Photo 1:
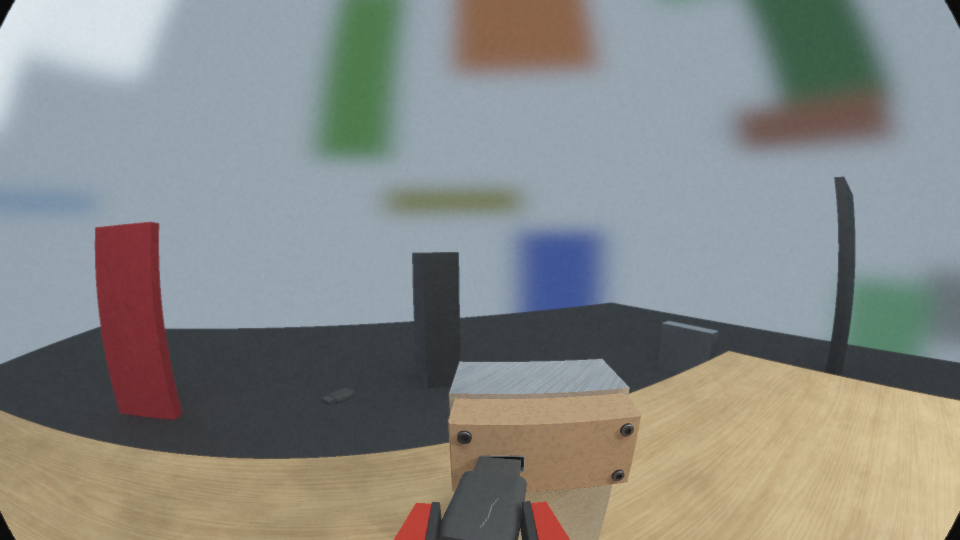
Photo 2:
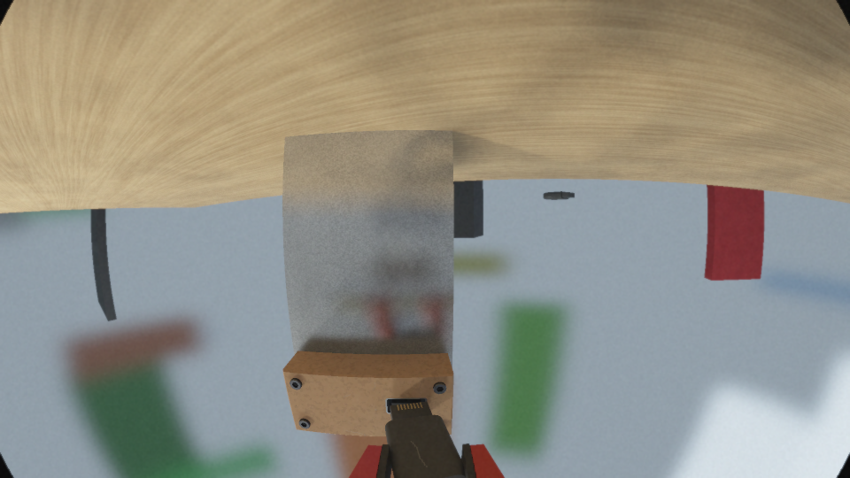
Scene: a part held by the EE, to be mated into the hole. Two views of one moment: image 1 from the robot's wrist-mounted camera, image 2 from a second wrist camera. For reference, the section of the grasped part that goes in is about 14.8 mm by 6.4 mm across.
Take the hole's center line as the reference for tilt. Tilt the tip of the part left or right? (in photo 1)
Left
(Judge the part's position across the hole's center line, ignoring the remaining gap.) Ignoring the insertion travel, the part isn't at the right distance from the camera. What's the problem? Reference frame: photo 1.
It's too close to the camera.
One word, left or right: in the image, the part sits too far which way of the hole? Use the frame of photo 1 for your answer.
left
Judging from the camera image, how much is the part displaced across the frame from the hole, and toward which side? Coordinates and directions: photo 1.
0.9 mm toward the left
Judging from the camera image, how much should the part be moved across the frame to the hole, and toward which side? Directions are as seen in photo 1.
0.9 mm toward the right
